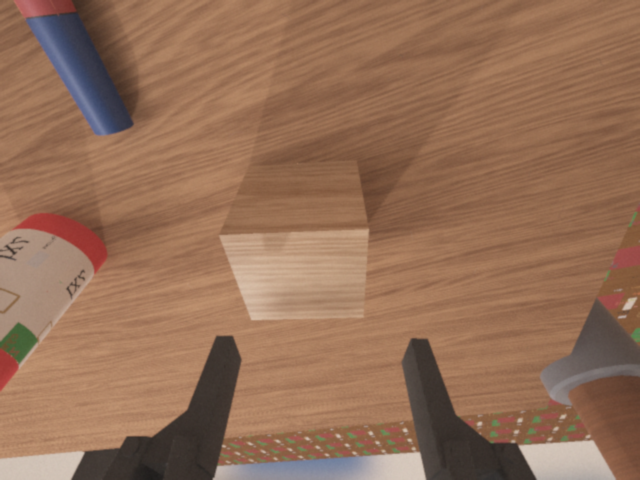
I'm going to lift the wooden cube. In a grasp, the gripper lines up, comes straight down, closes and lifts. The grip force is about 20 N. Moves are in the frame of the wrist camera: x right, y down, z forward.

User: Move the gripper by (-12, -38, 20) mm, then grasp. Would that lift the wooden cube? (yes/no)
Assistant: yes

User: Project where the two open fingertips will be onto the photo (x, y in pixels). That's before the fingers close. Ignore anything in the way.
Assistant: (225, 255) and (369, 257)

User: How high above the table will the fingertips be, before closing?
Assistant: 37 mm
